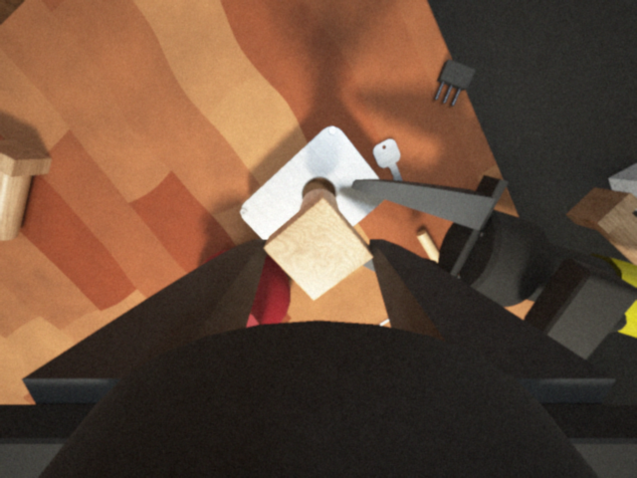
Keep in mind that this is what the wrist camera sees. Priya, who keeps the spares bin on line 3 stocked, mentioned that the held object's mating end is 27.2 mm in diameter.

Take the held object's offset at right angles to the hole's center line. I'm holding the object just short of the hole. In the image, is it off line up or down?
down
